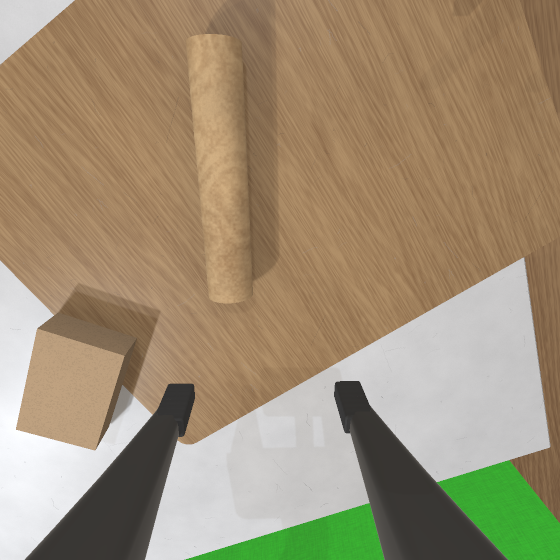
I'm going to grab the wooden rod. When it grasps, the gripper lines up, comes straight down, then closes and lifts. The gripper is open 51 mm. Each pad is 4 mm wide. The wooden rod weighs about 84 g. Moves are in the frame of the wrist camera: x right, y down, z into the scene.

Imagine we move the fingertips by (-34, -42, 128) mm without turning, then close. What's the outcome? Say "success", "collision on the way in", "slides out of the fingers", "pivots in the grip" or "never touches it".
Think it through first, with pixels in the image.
Open fingertips: (191, 277) and (261, 277)
Their height above the table: 19 mm
Way in: clear.
The fingers overlap it by 14 mm from their tips.
Width at the pads: 32 mm
Once gripped, the pads press on it about 10° from head-on.
Weight: about 84 g
Center of mass: (223, 183), 67 mm horizontally from the middle of where it's gripped
The pads can hold that.
Answer: success

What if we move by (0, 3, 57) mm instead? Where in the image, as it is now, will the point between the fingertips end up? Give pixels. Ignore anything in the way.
(270, 360)

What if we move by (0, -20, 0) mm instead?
(265, 335)

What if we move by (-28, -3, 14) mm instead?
(198, 370)

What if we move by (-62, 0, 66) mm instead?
(159, 352)

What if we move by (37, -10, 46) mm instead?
(343, 340)

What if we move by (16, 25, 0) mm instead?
(308, 459)

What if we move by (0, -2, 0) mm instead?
(265, 385)

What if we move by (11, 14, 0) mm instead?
(295, 427)
